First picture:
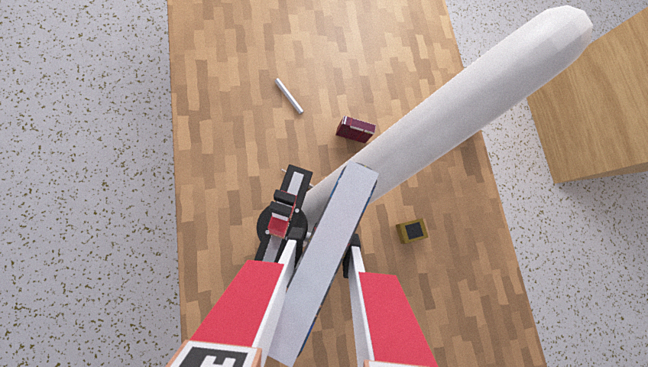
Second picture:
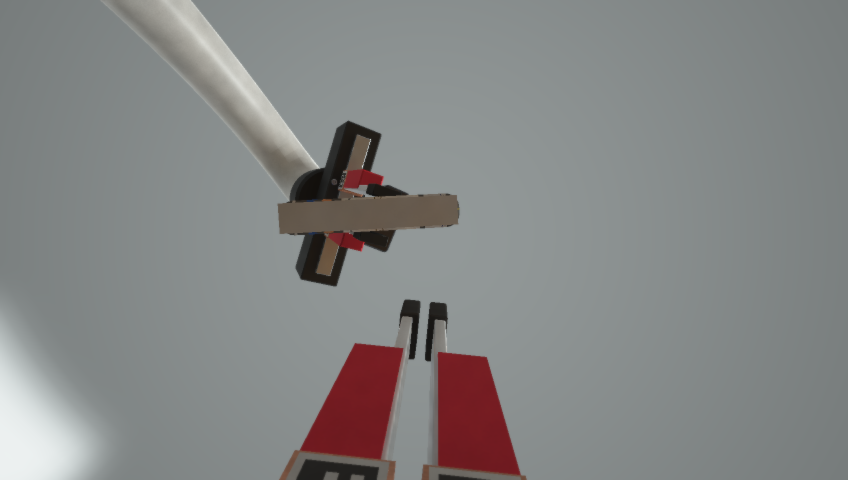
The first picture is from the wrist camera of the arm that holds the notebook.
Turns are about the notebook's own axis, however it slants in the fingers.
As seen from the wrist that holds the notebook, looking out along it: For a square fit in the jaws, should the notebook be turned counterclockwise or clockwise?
counterclockwise
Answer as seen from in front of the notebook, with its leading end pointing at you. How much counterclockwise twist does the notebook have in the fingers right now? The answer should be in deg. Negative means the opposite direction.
20
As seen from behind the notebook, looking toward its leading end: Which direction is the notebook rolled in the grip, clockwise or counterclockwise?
clockwise
